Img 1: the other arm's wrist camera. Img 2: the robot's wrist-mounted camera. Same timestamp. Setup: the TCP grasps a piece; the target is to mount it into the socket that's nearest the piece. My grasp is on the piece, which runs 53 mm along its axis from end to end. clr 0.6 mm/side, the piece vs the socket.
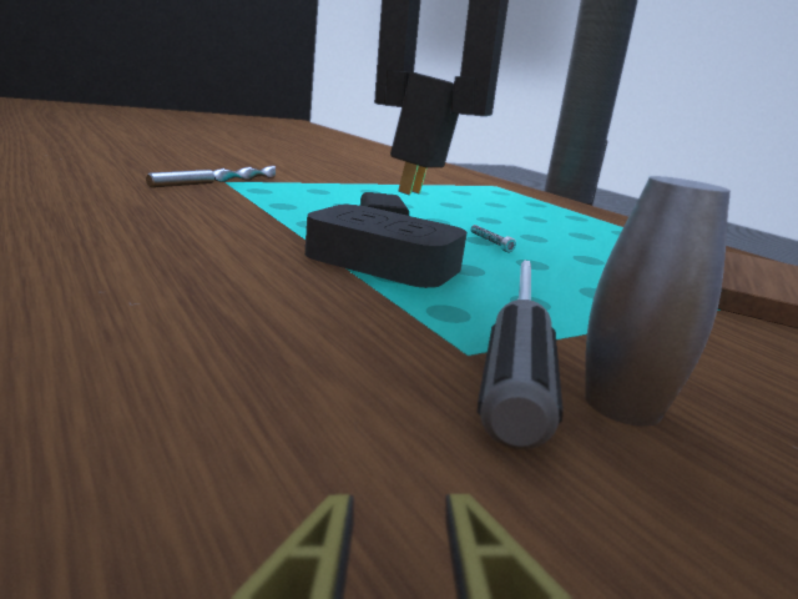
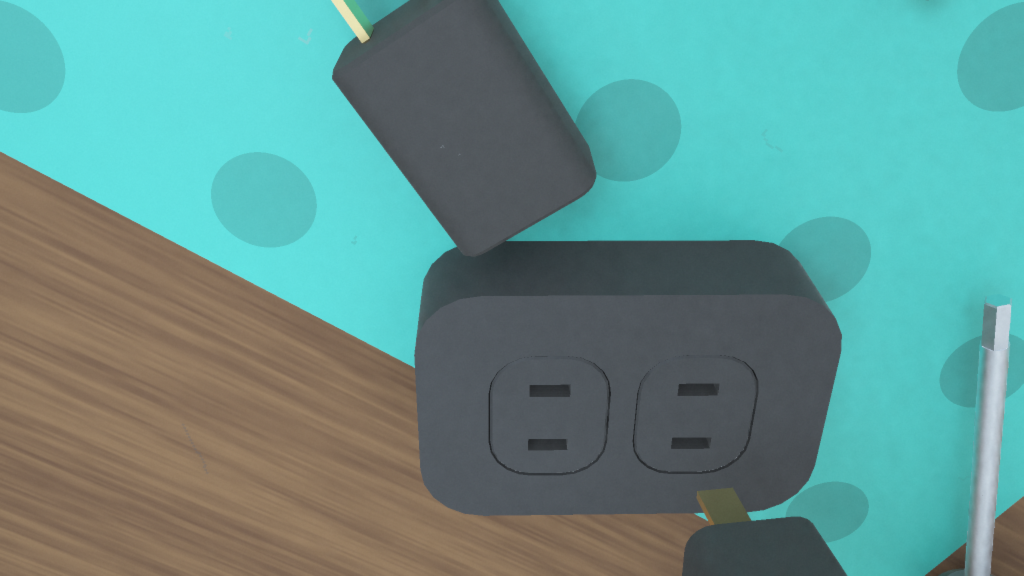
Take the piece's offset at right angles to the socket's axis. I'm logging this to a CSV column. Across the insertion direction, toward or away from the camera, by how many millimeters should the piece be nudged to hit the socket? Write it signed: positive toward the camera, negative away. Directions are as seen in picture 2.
7

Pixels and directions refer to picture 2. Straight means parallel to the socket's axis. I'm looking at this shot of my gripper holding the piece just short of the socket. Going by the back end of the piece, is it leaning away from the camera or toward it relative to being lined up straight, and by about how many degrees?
Toward the camera, 2°

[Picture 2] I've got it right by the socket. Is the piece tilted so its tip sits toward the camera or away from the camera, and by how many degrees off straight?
Tip away from the camera, 2°

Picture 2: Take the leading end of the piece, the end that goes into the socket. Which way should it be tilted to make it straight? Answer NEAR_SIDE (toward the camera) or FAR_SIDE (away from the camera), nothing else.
NEAR_SIDE

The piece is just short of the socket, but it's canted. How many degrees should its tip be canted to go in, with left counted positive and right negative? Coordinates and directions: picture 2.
-8°

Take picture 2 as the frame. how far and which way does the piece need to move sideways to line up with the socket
3 mm right

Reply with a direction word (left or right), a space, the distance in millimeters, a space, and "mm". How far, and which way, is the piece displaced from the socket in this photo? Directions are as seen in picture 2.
left 3 mm

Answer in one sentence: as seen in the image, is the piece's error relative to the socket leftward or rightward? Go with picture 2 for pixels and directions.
Its error is leftward.
